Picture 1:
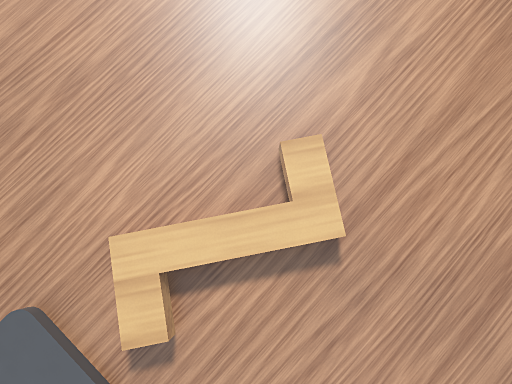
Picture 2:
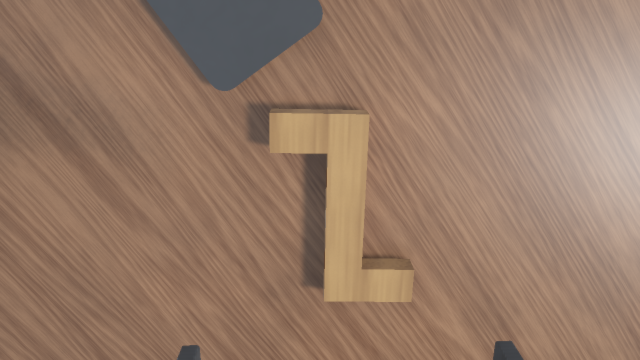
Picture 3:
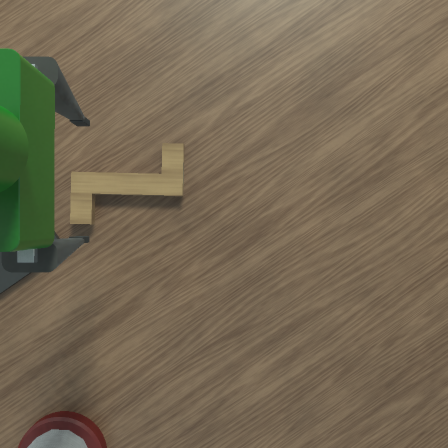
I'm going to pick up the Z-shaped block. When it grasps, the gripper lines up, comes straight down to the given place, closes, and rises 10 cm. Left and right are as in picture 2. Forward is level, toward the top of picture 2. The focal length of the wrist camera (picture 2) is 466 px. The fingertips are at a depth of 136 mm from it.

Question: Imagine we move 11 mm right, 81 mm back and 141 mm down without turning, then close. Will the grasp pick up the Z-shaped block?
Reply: No.
